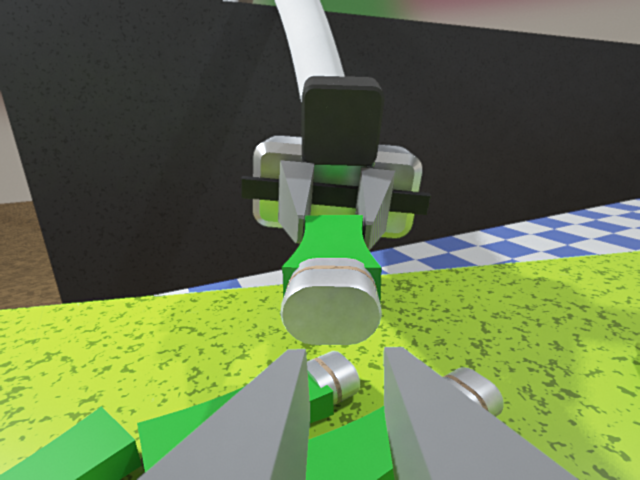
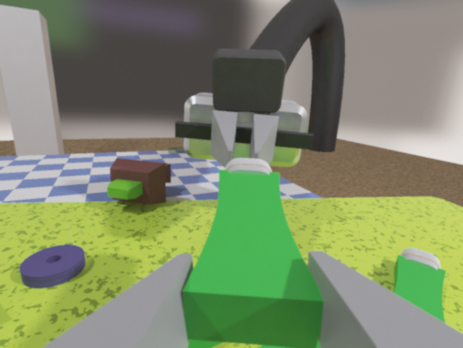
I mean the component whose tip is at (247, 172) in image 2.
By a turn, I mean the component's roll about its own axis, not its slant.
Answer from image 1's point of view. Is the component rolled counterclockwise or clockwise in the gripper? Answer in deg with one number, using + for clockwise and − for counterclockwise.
-6
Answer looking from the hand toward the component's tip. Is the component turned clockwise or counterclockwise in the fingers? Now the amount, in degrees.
clockwise, 6 degrees
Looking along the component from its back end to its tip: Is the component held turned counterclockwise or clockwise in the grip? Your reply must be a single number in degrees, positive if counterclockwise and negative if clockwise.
-6
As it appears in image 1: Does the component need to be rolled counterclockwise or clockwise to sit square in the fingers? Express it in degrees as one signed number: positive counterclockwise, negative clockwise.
-6
